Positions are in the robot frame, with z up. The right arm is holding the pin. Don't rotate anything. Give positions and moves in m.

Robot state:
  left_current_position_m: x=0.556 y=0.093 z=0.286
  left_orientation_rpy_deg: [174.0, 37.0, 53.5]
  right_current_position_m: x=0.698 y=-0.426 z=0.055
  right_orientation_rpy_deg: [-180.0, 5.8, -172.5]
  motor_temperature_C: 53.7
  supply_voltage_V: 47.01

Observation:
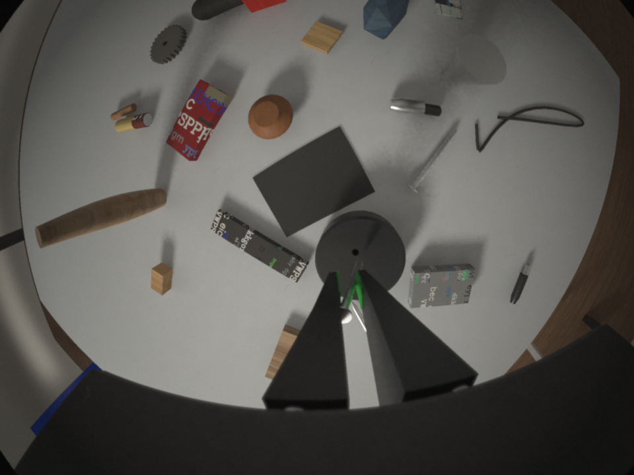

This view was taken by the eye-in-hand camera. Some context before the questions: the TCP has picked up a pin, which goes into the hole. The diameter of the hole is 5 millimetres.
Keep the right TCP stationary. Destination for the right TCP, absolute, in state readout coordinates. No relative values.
x=0.698 y=-0.426 z=0.055
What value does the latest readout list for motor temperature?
53.7 C
